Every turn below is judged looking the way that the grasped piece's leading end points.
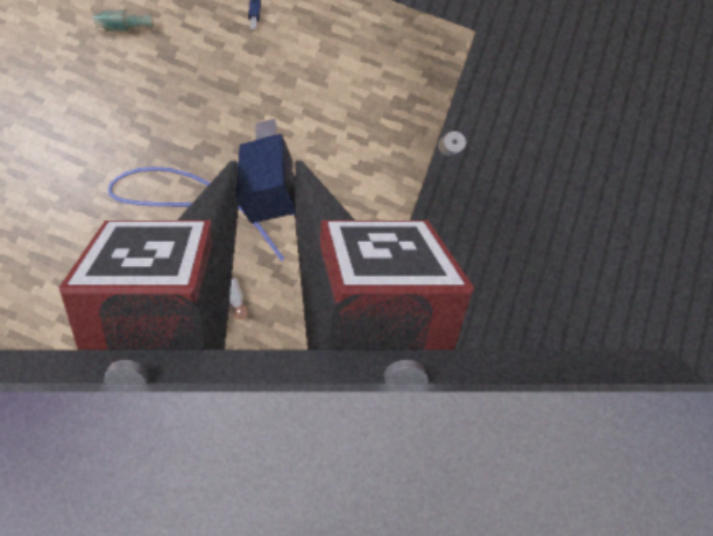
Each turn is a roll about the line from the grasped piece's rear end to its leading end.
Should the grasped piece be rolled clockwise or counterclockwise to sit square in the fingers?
Clockwise
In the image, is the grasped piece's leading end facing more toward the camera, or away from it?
Away
